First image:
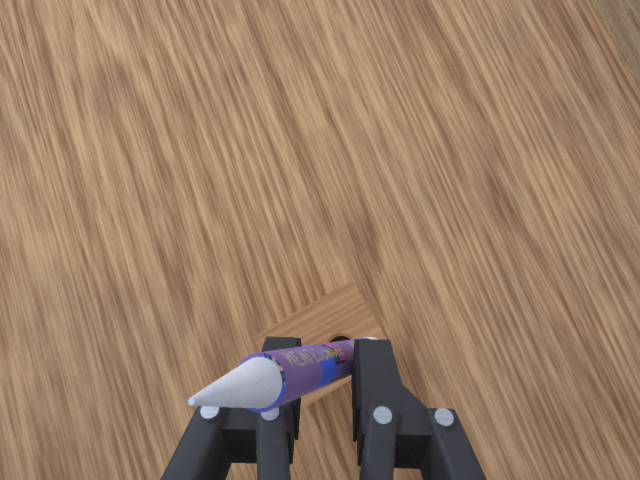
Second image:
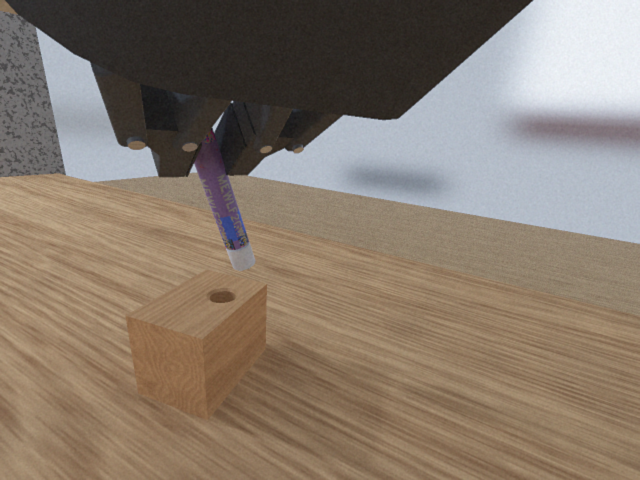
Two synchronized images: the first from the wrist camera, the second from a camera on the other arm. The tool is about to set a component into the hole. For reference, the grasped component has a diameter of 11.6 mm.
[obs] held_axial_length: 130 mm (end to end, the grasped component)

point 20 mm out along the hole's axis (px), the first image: [342, 353]

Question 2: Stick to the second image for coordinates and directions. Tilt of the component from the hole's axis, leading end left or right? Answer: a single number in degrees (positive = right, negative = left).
16

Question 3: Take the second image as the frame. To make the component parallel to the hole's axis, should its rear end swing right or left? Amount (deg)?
right, 16°

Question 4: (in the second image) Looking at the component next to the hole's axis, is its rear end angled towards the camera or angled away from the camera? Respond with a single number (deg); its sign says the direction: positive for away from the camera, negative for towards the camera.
-8

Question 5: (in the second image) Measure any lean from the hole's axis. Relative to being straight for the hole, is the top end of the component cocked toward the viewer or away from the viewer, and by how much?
Toward the viewer, 8°
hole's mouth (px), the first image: [341, 350]
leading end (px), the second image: [244, 265]
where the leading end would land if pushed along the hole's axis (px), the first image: [368, 348]
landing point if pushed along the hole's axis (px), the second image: [245, 288]
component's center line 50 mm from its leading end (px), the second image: [211, 169]

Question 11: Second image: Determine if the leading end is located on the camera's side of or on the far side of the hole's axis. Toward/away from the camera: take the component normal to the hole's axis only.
far side

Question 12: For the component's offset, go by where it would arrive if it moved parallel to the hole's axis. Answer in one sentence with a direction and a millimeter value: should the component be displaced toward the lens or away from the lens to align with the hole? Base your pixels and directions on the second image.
It should be displaced 6.2 mm toward the lens.
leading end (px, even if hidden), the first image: [371, 350]
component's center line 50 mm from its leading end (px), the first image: [338, 359]
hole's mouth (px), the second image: [222, 295]

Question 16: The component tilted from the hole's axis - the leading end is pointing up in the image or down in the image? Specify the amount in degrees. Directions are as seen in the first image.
0°

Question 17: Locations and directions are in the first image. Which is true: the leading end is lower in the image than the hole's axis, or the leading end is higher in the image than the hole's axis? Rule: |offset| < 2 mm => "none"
none

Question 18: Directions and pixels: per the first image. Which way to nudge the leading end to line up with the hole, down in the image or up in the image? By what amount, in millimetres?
down, 0.7 mm
